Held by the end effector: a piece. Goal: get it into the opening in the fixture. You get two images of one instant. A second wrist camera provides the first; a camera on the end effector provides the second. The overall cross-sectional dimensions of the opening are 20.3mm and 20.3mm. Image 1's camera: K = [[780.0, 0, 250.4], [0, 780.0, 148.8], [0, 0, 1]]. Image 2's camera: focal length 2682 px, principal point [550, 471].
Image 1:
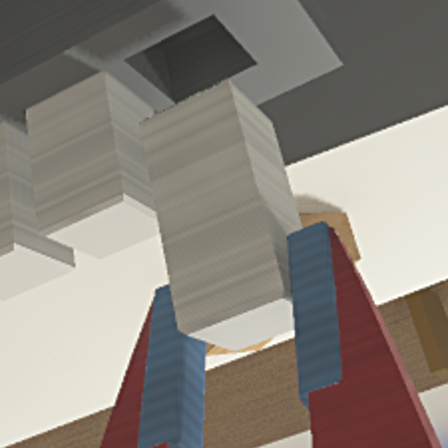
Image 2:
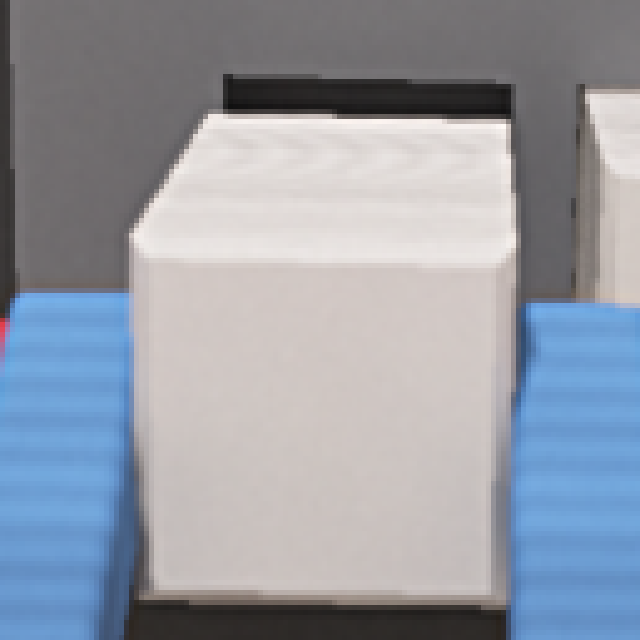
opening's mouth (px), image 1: [193, 62]
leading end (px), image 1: [206, 118]
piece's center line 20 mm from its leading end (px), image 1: [228, 209]
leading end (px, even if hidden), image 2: [358, 261]
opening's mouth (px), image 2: [366, 223]
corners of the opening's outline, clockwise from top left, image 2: [222, 75], [514, 83], [506, 366], [222, 359]
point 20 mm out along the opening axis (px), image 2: [354, 282]
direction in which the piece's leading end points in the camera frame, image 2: [-0.03, -0.28, 0.96]
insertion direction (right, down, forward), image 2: [-0.03, -0.28, 0.96]
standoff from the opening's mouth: 14 mm
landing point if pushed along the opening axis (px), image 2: [366, 222]
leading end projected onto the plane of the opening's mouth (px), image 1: [193, 62]
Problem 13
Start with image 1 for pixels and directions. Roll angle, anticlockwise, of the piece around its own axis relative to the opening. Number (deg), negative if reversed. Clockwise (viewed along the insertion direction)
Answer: 0.3
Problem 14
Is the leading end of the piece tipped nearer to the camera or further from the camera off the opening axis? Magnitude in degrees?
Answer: 0.0°
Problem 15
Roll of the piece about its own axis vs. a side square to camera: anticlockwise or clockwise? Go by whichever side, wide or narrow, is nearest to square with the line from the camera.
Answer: anticlockwise
